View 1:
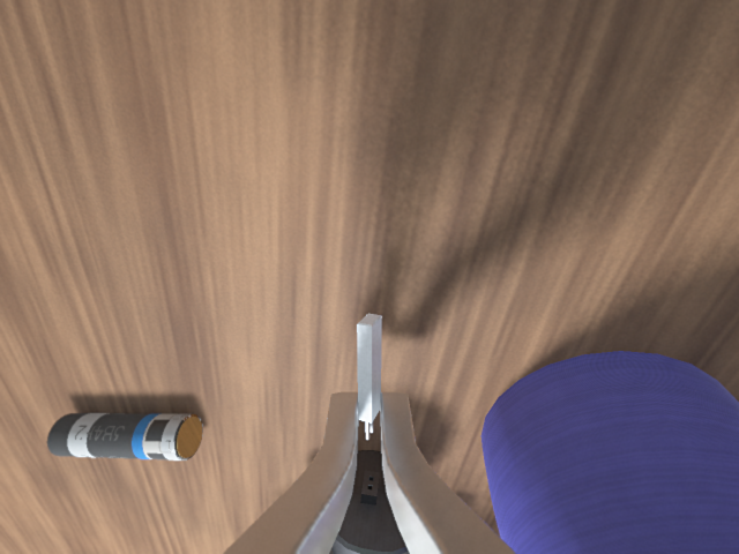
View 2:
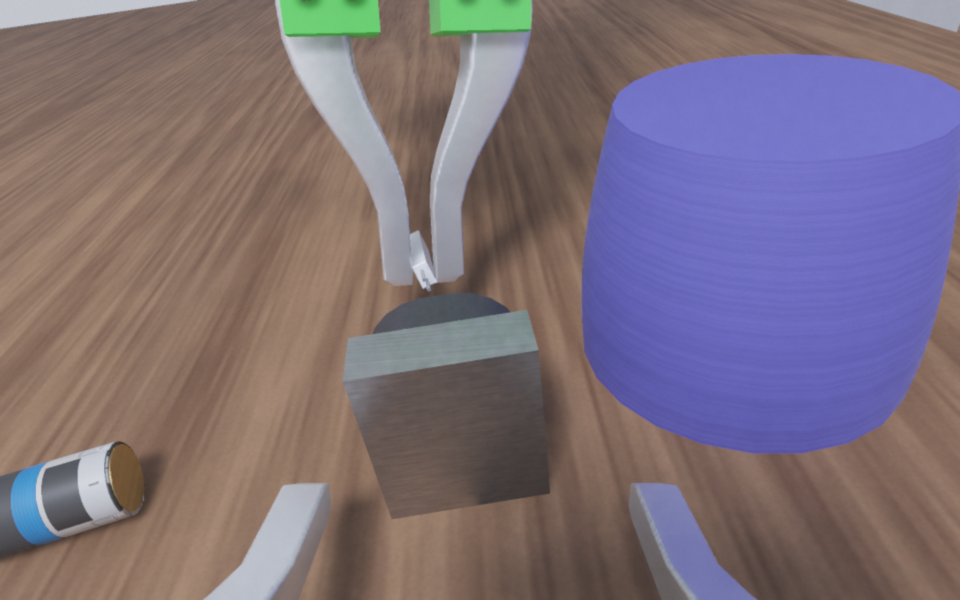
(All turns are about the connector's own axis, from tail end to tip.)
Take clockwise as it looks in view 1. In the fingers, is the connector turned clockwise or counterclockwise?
Clockwise

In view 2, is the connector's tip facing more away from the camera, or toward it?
Toward
